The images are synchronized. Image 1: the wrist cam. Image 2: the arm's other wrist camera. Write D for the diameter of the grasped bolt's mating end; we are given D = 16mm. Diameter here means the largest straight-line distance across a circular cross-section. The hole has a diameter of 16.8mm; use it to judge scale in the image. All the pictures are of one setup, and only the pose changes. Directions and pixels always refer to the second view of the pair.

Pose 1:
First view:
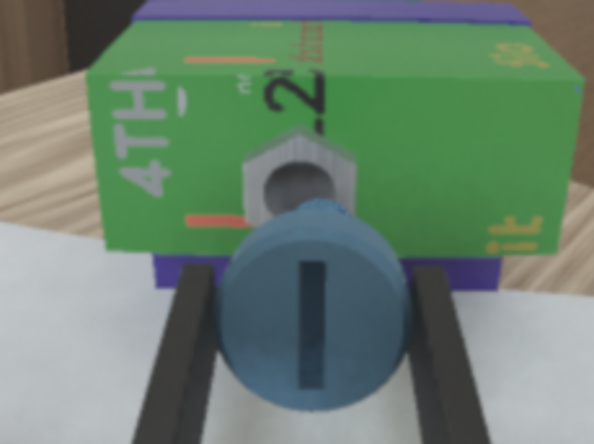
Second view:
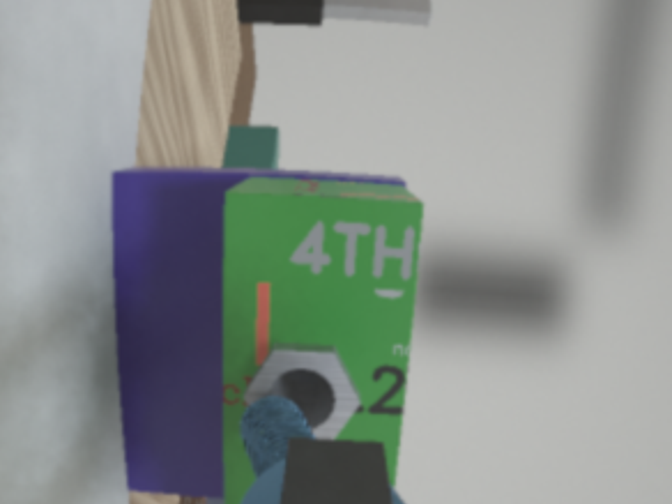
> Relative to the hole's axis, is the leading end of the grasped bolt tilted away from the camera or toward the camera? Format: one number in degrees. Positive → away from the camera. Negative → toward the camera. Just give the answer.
4
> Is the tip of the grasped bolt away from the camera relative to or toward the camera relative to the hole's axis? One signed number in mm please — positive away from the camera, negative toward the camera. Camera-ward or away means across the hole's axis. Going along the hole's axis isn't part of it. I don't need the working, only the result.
6
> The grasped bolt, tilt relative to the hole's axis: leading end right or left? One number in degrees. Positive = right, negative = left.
-15
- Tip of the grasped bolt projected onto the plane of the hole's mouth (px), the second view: x=272, y=417

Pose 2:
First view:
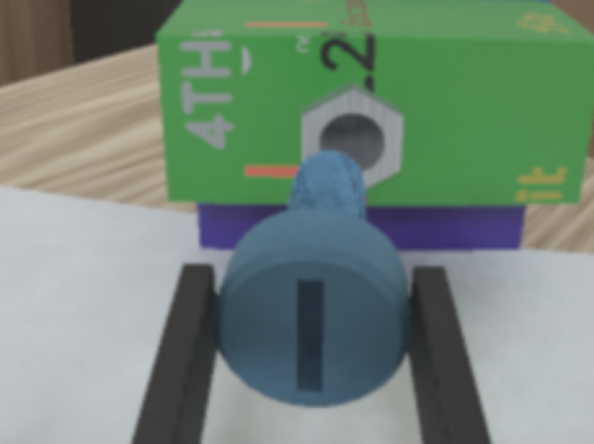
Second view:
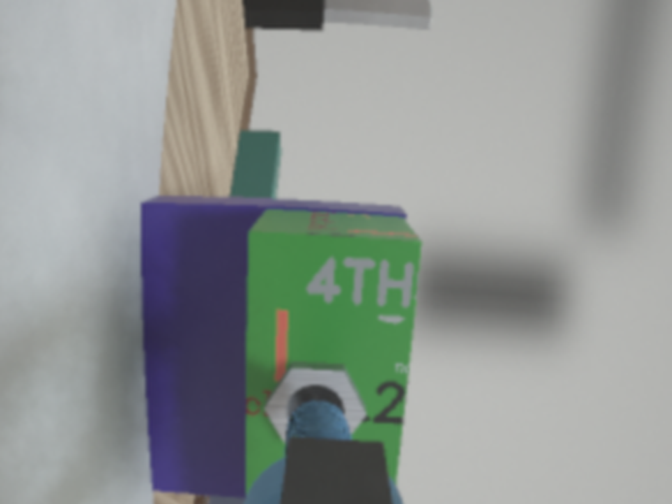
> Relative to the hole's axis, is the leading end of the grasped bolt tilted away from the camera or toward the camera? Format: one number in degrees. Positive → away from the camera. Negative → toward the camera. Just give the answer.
4
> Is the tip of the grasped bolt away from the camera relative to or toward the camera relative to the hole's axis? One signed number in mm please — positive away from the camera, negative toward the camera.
-6
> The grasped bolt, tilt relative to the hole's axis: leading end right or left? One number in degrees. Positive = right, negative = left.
-3
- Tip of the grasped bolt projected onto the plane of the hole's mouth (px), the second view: x=319, y=392

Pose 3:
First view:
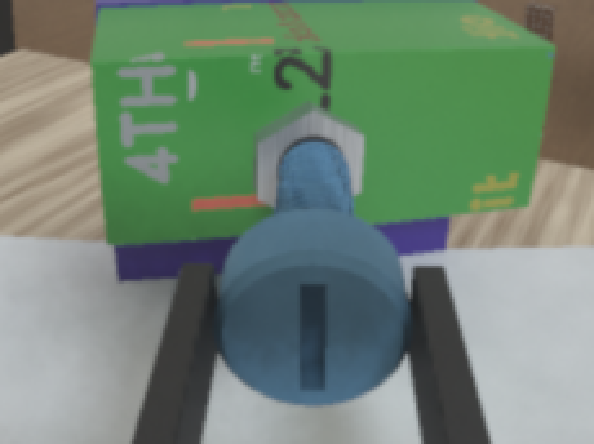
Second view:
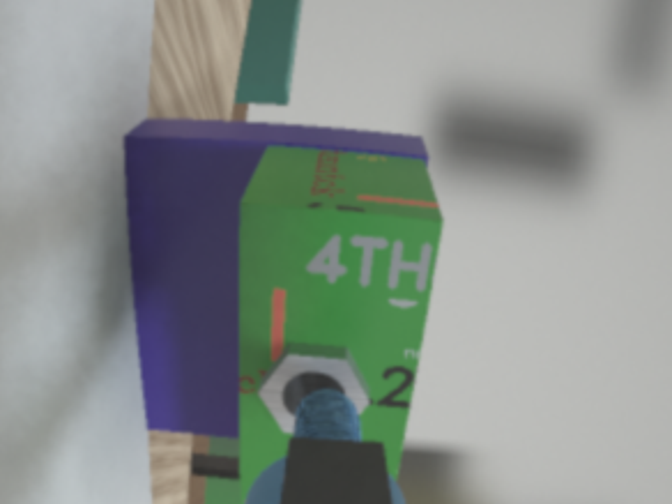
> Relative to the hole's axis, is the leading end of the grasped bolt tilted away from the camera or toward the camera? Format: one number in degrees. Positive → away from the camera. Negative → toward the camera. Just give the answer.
14
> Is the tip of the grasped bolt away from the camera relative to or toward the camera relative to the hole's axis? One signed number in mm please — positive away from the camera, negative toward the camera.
-2
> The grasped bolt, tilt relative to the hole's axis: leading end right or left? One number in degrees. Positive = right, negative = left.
-1
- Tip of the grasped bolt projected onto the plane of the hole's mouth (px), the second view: x=328, y=393
